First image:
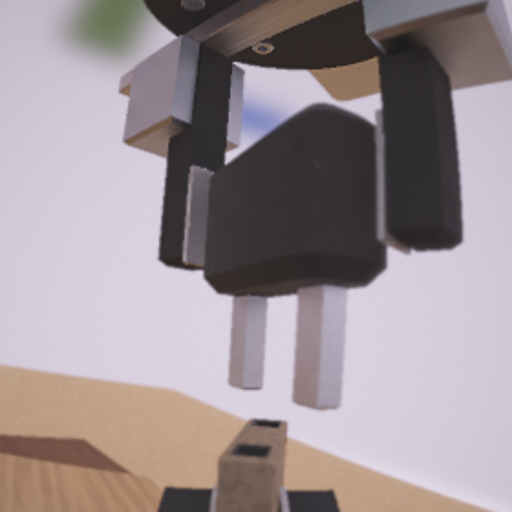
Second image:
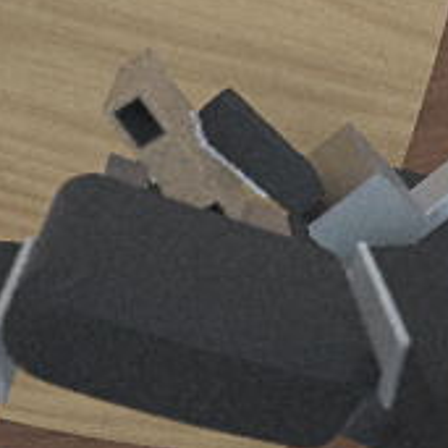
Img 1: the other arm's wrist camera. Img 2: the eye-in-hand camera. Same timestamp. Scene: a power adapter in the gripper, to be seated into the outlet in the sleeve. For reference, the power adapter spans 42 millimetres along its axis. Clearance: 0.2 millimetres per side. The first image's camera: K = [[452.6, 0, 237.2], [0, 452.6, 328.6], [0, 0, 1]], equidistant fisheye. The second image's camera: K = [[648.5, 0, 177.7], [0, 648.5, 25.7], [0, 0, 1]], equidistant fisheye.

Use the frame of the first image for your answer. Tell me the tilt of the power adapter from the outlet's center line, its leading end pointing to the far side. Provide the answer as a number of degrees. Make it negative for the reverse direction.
0
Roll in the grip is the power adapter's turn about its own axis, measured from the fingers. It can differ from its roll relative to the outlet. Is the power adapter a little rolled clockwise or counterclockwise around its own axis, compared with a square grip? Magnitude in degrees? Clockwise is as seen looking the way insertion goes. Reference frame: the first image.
20 deg clockwise
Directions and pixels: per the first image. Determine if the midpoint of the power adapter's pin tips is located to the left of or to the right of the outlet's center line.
Right
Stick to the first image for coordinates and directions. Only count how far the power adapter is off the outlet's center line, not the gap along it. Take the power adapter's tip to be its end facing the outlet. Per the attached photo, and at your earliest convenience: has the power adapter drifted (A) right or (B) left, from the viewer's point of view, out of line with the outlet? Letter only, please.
A
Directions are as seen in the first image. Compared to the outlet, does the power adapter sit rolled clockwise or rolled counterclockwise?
Counterclockwise
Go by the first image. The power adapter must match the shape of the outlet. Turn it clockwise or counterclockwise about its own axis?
Clockwise
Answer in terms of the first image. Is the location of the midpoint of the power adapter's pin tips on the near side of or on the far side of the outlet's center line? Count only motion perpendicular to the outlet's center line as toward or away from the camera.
Near side
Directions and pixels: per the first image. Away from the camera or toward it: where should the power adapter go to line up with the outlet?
Away from it
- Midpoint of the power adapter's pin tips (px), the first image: (275, 396)
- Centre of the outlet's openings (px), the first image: (260, 434)
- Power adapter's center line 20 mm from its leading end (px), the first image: (282, 272)
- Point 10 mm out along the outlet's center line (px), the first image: (264, 374)
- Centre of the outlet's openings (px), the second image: (178, 175)
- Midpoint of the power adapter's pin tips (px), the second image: (194, 193)
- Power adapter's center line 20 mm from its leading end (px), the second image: (195, 266)
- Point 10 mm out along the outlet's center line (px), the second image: (177, 205)
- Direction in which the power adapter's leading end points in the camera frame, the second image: [0.02, -0.22, 0.98]
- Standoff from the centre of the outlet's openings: 6.7 mm
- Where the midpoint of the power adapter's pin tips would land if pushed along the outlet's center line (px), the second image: (194, 174)
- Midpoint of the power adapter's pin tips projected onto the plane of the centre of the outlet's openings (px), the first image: (272, 437)
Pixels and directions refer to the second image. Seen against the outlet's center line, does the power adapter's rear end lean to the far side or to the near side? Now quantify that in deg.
0 deg
